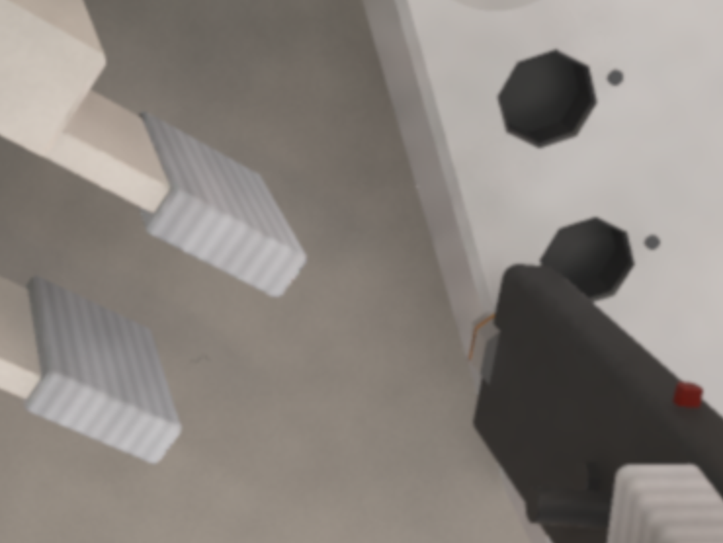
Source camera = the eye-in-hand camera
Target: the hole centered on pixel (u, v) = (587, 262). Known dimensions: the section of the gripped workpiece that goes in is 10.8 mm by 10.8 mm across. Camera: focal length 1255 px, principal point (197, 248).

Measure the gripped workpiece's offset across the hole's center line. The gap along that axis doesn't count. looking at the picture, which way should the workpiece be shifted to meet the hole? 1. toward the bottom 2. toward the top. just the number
2
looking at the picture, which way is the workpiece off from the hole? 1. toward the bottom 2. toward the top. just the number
1
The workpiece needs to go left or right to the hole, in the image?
Right
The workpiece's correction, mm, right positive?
10.8 mm
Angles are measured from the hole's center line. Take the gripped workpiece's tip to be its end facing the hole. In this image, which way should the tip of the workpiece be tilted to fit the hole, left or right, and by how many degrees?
Right, 3 degrees
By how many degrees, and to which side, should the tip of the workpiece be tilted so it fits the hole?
3° to the right
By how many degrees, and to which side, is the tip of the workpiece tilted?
3° to the left
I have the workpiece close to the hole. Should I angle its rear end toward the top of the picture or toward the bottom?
Bottom
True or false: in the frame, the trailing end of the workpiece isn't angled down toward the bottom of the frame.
True
